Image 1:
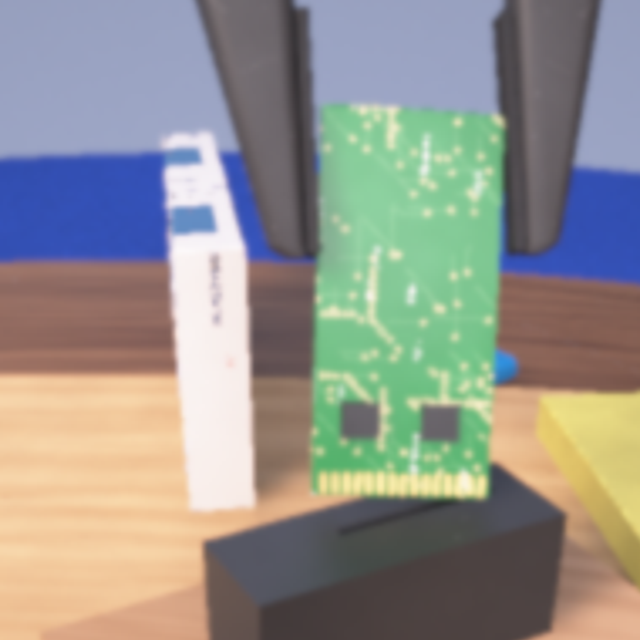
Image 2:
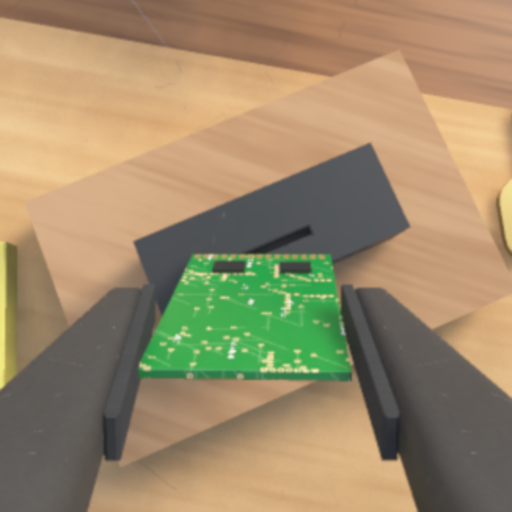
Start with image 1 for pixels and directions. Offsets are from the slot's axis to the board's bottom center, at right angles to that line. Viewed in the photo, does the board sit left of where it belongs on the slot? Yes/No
Yes
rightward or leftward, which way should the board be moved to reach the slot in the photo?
rightward
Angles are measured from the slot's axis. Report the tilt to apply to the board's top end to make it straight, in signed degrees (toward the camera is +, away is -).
+20°
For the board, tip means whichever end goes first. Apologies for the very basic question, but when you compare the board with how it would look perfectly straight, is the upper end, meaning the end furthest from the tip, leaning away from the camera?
Yes
